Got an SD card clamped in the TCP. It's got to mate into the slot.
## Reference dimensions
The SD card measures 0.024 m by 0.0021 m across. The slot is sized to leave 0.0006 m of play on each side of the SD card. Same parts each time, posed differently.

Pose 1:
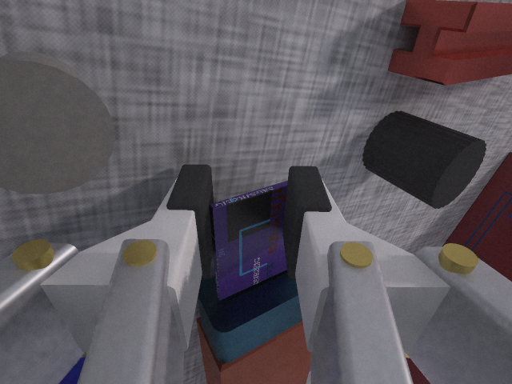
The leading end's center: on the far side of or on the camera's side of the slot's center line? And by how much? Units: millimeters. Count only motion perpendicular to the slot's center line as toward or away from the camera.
camera's side, 1.8 mm
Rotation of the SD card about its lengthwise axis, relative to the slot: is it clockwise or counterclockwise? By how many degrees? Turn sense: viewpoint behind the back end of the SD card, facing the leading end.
0°
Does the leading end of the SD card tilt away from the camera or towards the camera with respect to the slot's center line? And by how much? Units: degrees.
0°
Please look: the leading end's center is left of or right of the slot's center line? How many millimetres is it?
left, 1.8 mm
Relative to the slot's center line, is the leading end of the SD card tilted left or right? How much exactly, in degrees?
0°
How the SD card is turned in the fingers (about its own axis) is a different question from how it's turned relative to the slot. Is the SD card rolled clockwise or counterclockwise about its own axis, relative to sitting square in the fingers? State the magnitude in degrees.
counterclockwise, 29°
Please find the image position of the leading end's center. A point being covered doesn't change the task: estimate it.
x=255, y=281
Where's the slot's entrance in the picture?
x=262, y=278
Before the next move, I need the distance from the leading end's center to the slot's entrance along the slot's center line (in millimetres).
1.0 mm

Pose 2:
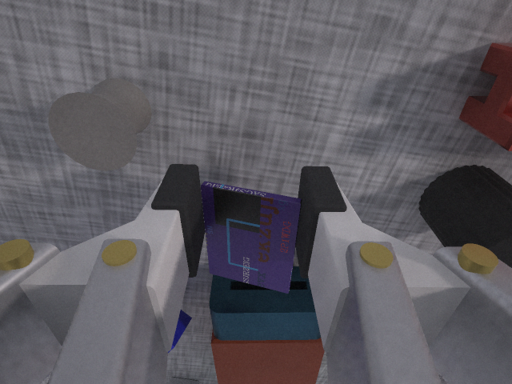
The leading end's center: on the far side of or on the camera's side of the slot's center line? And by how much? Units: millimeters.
camera's side, 6.2 mm
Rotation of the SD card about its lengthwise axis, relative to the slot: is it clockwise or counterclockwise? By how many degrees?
clockwise, 17°
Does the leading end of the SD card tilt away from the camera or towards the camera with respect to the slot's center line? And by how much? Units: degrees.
towards, 1°
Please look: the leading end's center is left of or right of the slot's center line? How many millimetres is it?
left, 6.3 mm
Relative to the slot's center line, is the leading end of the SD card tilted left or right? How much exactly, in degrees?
left, 1°
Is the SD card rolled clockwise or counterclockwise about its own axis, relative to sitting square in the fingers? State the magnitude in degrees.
clockwise, 17°
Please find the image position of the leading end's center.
x=248, y=280
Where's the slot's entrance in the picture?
x=268, y=284
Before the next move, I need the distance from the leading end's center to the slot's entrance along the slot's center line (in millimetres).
10.0 mm

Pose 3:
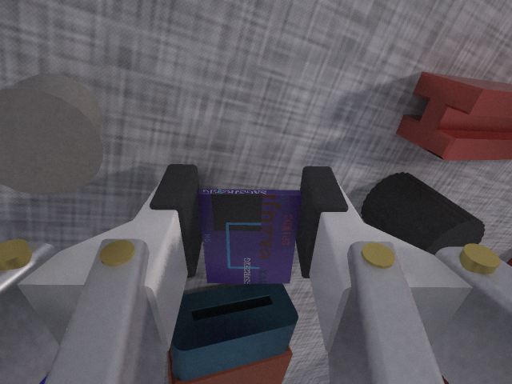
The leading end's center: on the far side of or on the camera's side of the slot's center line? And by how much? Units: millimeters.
far side, 1.7 mm
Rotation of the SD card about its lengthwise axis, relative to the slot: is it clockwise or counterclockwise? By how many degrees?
clockwise, 18°
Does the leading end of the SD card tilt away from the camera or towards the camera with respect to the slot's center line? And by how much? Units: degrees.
away, 3°
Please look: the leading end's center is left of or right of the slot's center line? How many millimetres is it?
right, 3.1 mm
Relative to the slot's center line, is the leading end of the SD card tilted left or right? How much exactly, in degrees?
right, 7°
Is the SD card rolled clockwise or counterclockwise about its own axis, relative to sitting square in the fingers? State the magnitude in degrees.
0°
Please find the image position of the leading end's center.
x=248, y=280
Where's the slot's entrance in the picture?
x=233, y=306
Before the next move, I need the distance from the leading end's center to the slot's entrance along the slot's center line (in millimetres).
10.7 mm

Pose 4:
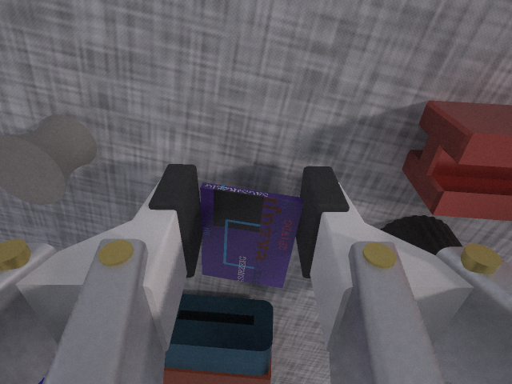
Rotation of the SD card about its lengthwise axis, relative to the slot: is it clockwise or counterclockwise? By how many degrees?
clockwise, 3°
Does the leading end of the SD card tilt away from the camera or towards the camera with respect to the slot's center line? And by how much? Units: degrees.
away, 2°
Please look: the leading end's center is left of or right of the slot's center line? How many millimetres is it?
right, 8.9 mm
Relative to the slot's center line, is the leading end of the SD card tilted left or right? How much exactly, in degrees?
left, 4°
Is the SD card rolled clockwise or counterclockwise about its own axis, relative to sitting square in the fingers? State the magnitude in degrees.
clockwise, 8°
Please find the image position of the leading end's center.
x=242, y=279
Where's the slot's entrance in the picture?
x=215, y=316
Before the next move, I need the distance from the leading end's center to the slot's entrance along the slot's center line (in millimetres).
19.0 mm

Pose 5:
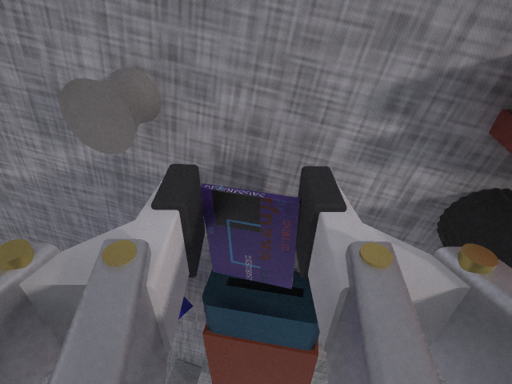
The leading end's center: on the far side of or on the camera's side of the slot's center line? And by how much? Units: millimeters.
camera's side, 3.6 mm
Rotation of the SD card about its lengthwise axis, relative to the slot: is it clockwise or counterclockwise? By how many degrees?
clockwise, 5°
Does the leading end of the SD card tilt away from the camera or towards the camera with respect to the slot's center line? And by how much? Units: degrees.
away, 1°
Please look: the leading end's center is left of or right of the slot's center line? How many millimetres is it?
left, 4.0 mm
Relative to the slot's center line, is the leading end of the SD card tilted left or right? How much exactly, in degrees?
right, 1°
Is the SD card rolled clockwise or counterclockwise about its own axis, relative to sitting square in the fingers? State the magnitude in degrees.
clockwise, 15°
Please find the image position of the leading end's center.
x=252, y=277
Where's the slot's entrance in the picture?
x=264, y=286
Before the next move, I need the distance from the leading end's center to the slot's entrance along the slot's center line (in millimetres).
8.9 mm
